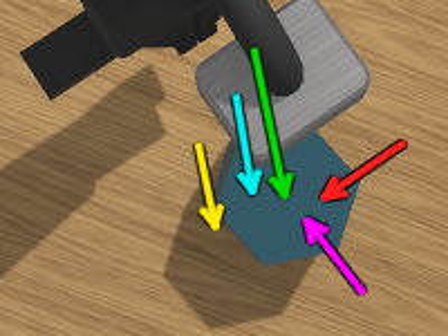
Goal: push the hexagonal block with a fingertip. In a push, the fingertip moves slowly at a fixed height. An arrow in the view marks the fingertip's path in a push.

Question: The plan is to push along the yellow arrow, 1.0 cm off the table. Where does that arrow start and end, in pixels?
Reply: From (198, 145) to (215, 226)

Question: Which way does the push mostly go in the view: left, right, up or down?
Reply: down

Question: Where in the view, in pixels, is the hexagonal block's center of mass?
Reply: (282, 193)

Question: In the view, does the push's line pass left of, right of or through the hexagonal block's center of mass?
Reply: Left of it

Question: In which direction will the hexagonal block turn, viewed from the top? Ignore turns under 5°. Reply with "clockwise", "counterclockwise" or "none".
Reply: counterclockwise
